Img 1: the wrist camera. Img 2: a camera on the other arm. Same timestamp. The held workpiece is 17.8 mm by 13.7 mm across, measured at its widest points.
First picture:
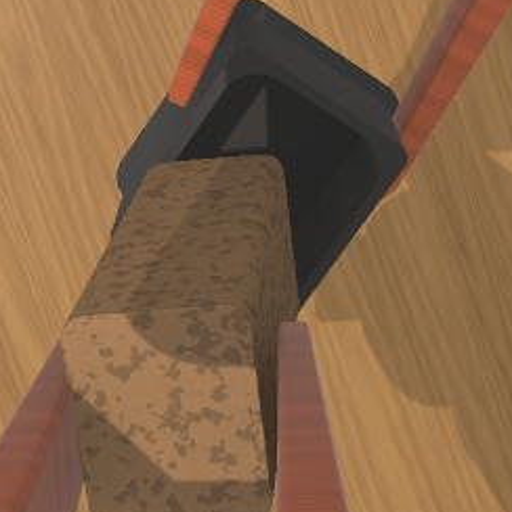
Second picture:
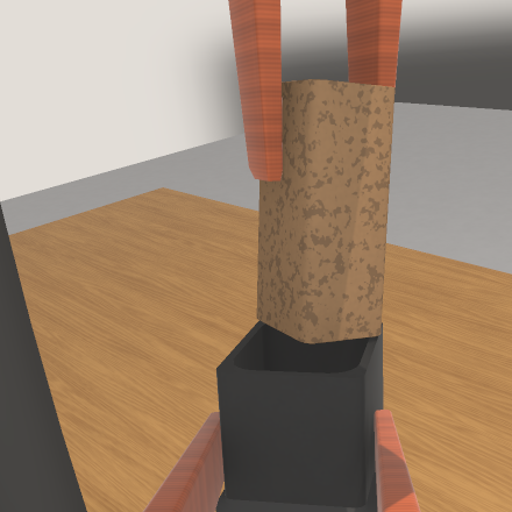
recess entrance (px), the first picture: [259, 197]
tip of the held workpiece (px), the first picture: [223, 243]
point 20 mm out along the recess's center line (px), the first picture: [260, 267]
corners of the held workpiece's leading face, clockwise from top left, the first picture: [142, 164], [281, 152], [301, 319], [166, 330]
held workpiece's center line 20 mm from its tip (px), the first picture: [196, 329]
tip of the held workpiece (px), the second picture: [317, 325]
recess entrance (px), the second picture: [306, 344]
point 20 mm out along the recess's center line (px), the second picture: [301, 210]
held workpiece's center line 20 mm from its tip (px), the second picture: [322, 196]
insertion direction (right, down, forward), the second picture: [0.01, 0.96, 0.28]
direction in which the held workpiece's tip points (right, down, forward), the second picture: [-0.05, 0.98, 0.21]
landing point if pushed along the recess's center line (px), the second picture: [317, 331]
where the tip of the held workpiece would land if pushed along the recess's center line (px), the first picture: [223, 239]
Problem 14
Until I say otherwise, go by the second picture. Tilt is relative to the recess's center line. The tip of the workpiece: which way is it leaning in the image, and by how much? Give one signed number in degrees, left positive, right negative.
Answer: 4°
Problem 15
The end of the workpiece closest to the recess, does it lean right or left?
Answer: It leans left.
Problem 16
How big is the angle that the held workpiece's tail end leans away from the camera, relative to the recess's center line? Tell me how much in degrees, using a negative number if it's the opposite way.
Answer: 4
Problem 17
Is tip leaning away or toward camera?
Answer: toward
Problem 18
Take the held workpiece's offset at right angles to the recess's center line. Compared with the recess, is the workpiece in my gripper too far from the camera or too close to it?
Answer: It's too far from the camera.
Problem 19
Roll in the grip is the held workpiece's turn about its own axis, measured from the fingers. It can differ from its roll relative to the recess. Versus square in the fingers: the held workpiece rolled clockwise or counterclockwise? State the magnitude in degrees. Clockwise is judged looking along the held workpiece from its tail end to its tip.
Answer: 5° counterclockwise
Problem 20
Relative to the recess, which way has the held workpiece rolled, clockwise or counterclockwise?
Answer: counterclockwise
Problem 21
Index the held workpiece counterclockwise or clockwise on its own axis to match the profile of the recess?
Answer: clockwise
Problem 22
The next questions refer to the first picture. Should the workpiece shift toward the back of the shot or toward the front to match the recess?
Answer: Toward the front
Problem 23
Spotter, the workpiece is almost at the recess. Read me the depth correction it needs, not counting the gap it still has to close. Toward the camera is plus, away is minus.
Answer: +4.5 mm
